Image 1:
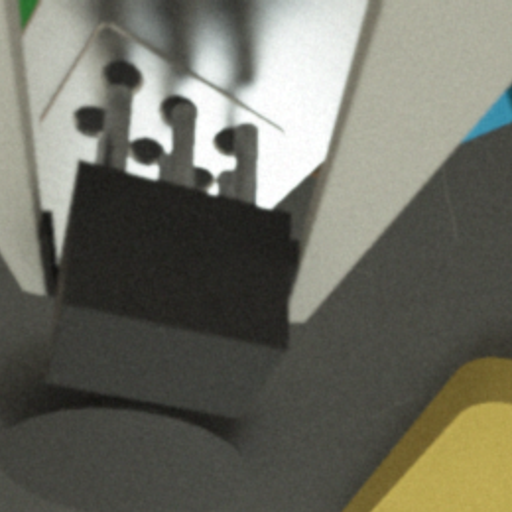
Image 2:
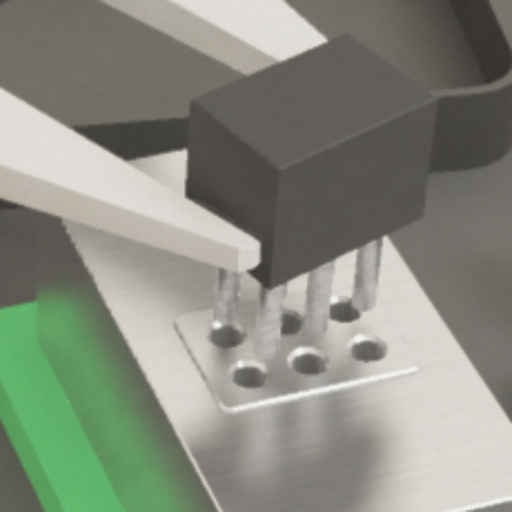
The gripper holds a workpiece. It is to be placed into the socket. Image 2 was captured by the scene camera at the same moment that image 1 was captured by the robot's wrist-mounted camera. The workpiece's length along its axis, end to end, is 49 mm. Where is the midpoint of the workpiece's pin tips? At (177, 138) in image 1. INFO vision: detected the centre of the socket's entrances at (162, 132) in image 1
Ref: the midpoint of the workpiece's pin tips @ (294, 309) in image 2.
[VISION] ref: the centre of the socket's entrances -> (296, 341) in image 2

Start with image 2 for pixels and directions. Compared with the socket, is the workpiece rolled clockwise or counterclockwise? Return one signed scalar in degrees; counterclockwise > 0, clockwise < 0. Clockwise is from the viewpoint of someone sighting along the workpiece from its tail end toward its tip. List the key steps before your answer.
Across its tip, its midline runs from (239, 336) to (349, 283)
Matched to the socket, that would run from (227, 323) to (361, 296)
So it's rolled about 18° counterclockwise
So: 18

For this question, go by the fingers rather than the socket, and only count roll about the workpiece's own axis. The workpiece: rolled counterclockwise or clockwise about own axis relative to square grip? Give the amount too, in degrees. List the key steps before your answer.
Across its tip, its midline runs from (239, 336) to (349, 283)
Square in the fingers, that would run from (248, 343) to (340, 277)
So it's rolled about 11° clockwise
So: Clockwise, 11°

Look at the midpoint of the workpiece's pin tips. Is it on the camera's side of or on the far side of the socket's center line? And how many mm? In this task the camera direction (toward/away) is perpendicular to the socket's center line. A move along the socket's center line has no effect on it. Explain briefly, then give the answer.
Image 2: tip at (294, 309), socket at (296, 341)
Image 1: tip at (177, 138), socket at (162, 132)
Let g be the gap along the axis, d the offset away from image 2's camera, and s the offset to the right in image 2
s ≈ -0.8 mm
In image 2 it looks 5.9 mm out along the axis: 0.76 g + 0.65 d = 5.9
In image 1 it looks 0.6 mm out along the axis: 0.71 g - 0.43 d + 0.56 s = 0.6
Solving: g = 4.1 mm, d = 4.3 mm
So: Far side, 4.3 mm
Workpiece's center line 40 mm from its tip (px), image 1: (164, 320)
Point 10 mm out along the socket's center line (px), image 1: (159, 174)
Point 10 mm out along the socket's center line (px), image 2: (300, 300)
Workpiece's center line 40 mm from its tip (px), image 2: (310, 140)
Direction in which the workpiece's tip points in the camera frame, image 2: [-0.05, 0.77, 0.64]
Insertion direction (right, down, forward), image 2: [-0.04, 0.76, 0.64]
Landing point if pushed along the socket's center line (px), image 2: (293, 326)
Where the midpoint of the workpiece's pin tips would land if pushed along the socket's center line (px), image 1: (178, 121)

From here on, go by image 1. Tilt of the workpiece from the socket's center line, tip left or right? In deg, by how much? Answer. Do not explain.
0°
